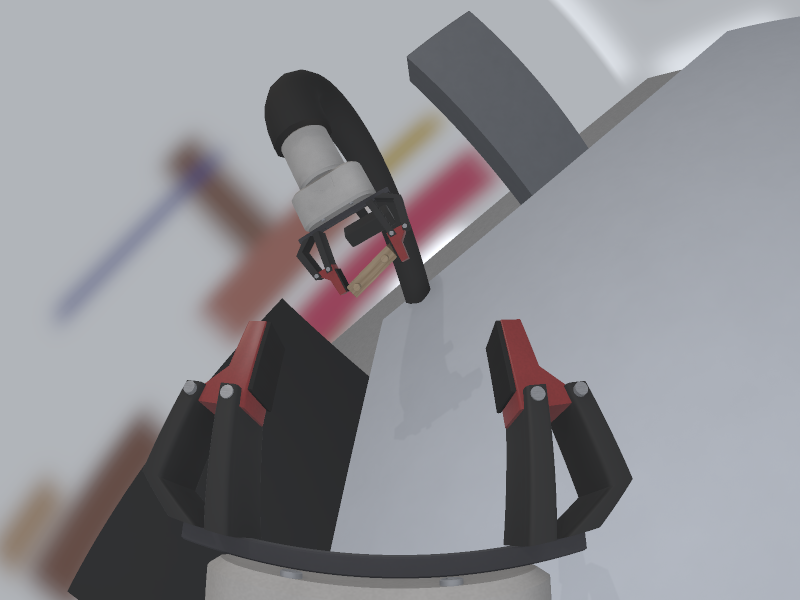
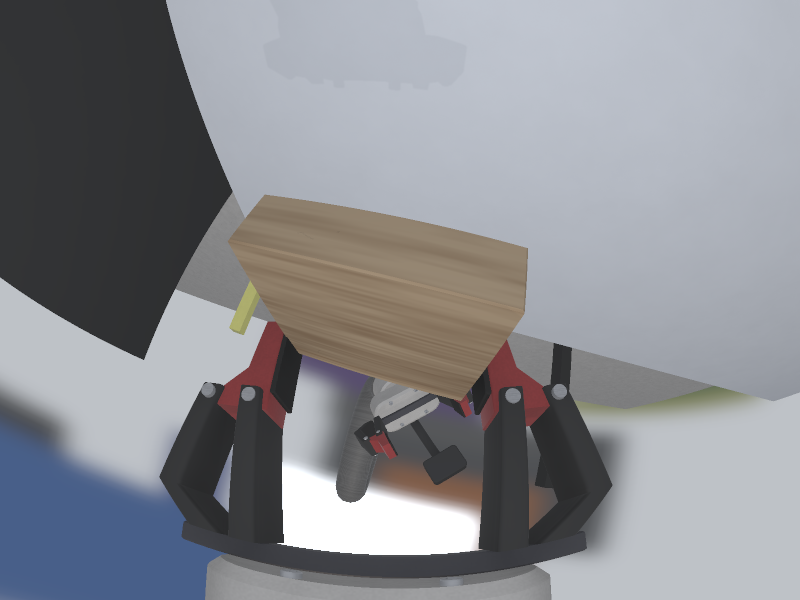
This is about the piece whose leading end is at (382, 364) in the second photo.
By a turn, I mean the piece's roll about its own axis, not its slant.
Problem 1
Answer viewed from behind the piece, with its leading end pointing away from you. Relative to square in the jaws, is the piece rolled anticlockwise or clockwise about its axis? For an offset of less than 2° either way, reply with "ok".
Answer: Clockwise

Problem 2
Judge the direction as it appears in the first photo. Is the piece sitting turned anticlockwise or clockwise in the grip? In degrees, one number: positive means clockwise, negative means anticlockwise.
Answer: -17
